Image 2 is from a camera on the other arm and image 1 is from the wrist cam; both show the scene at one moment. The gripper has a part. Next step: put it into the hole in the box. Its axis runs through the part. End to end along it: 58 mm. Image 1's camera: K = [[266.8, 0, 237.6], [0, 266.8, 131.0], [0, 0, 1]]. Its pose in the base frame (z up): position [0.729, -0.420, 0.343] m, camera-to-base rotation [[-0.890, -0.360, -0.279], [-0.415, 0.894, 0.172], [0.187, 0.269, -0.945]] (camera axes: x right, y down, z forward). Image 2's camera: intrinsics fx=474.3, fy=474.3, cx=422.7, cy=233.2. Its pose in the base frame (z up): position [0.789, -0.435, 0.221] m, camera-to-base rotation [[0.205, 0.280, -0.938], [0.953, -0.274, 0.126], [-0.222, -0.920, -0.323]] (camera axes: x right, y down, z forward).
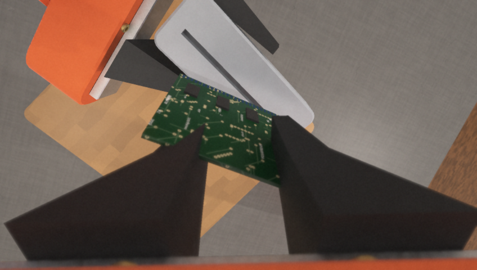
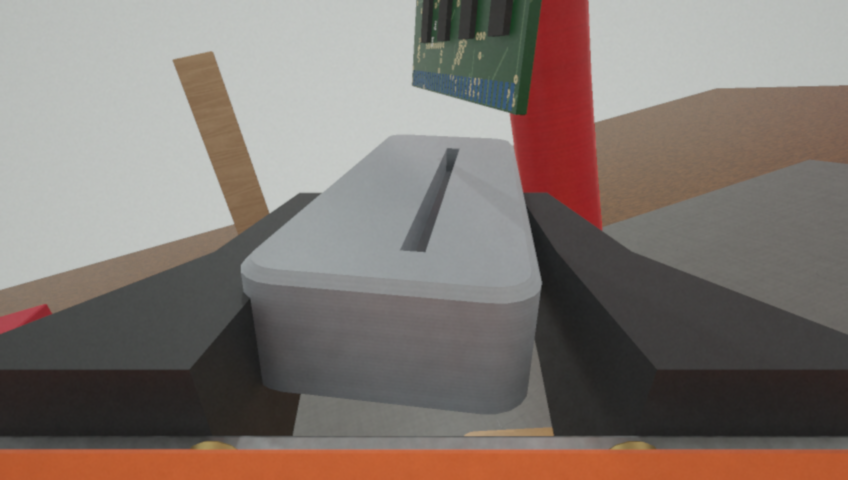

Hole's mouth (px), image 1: (230, 78)
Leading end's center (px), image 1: (242, 101)
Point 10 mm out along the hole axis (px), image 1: (229, 83)
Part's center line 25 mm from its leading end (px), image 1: (243, 124)
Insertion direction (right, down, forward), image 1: [-0.01, -0.43, 0.90]
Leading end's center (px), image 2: (450, 96)
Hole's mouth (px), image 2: (439, 182)
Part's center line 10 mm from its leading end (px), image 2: (455, 41)
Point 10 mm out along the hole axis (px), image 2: (441, 128)
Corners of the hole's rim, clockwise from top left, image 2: (446, 148), (459, 148), (425, 252), (399, 250)
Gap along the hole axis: 14.7 mm
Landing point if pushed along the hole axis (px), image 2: (447, 170)
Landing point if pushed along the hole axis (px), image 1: (241, 92)
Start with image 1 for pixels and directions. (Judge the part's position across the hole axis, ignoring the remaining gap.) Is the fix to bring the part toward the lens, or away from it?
Toward the lens, 7.3 mm.
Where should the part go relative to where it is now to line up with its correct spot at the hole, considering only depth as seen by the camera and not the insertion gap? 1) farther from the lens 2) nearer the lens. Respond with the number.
2
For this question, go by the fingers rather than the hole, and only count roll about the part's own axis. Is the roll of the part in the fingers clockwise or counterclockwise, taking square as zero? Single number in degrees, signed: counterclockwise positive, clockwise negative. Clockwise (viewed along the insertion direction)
-26
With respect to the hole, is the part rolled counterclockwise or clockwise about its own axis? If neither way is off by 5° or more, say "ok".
Counterclockwise
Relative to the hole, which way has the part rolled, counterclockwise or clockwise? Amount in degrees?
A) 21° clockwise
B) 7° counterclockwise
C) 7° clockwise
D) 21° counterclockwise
D
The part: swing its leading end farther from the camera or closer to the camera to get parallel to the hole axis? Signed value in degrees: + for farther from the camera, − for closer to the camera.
+3
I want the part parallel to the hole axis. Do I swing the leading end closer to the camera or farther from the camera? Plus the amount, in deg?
3° farther
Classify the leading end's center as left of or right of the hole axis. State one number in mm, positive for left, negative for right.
-6.1
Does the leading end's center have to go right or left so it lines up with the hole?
Left
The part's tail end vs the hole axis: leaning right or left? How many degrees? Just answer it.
0°
